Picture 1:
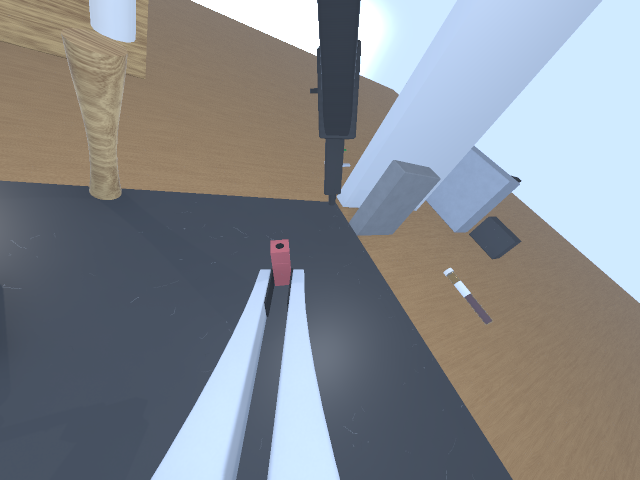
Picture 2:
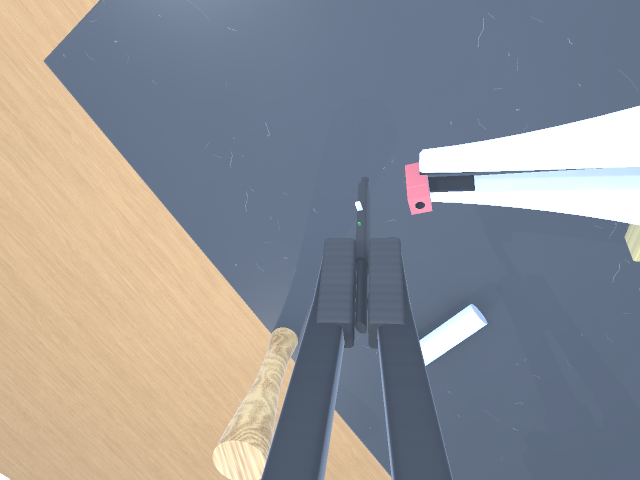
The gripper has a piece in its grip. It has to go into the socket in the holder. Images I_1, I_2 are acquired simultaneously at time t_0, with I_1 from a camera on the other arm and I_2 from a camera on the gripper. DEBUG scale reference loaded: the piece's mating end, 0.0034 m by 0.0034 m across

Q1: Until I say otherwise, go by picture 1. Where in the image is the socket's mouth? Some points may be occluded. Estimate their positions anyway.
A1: [279, 246]
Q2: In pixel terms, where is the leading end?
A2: [331, 203]
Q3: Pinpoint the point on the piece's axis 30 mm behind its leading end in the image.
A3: [334, 145]
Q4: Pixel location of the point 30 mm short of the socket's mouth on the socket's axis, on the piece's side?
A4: [273, 190]
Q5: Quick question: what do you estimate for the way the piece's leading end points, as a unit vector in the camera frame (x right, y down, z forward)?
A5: [-0.01, 0.75, 0.66]
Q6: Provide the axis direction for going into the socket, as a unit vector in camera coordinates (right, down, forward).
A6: [-0.01, 0.75, 0.66]
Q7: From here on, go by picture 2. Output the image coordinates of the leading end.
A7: [364, 180]
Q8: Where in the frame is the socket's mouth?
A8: [420, 205]
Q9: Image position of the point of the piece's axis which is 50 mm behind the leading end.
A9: [361, 288]
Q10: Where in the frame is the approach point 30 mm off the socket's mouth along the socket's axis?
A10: [425, 259]
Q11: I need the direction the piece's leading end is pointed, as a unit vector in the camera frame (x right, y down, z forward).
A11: [0.09, -0.72, 0.69]
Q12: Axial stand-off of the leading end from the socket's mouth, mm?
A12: 11 mm
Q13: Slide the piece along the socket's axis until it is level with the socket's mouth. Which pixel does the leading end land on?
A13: [365, 162]
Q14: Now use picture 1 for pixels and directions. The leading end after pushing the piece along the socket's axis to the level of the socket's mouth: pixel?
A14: [330, 221]
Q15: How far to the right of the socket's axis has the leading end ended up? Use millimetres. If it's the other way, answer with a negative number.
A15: 26
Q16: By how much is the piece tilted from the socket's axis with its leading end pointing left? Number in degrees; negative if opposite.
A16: 0
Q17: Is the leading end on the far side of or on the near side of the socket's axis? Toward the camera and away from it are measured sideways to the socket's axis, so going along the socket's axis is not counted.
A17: far side
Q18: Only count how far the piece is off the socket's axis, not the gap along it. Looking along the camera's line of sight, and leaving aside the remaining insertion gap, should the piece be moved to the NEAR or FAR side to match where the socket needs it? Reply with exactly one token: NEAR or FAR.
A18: NEAR
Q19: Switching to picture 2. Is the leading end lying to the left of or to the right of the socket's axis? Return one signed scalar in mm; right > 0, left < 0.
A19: -21
